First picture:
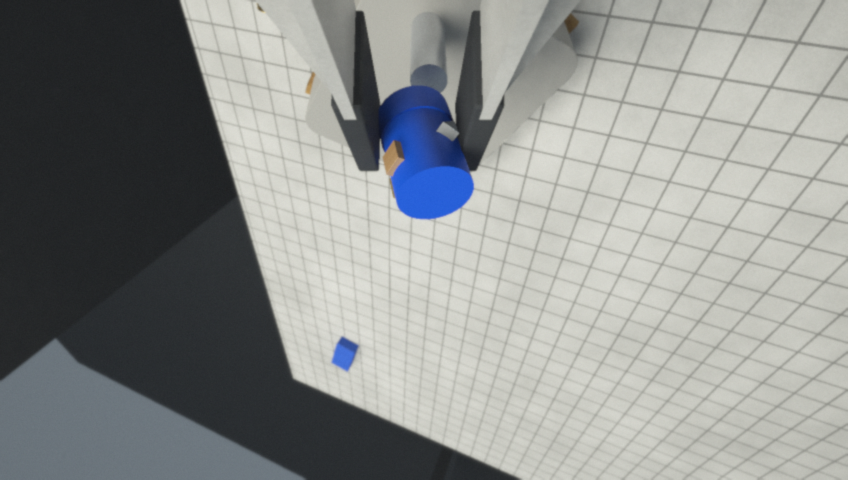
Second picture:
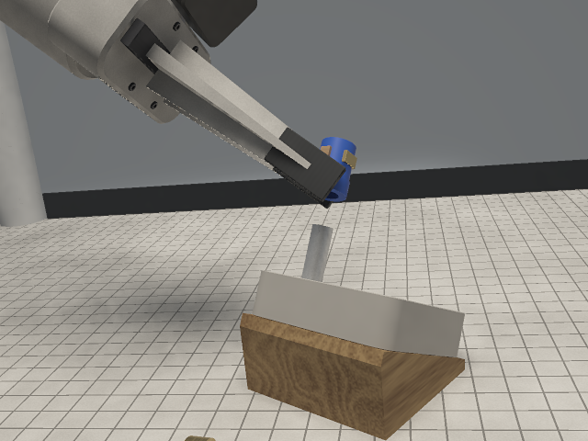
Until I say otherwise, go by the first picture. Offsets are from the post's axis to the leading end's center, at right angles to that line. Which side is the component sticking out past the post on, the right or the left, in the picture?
left
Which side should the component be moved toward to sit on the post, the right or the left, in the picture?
right
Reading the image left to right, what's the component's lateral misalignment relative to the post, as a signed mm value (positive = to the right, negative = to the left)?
-4.8 mm
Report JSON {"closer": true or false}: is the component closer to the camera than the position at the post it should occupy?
{"closer": true}
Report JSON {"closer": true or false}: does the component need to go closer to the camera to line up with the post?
{"closer": false}
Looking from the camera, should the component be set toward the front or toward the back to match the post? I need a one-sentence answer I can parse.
It should be set toward the back.
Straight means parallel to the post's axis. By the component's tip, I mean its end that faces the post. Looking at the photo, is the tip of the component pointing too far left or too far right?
It's pointing too far left.
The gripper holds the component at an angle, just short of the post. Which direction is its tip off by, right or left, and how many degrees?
Left, 11 degrees
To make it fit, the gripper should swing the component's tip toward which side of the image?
Right
